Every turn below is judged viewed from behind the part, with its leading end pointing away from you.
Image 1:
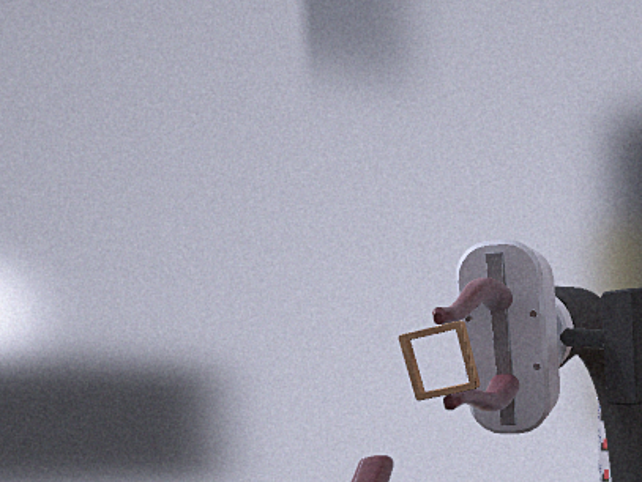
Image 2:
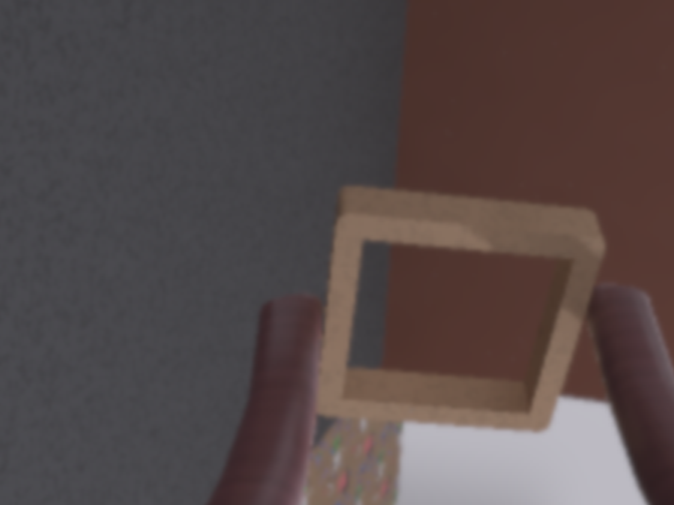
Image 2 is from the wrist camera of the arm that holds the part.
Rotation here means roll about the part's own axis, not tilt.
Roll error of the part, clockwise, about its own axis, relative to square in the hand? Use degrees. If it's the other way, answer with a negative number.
9
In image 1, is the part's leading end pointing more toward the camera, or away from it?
toward
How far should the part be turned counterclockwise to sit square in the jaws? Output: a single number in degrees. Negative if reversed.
9
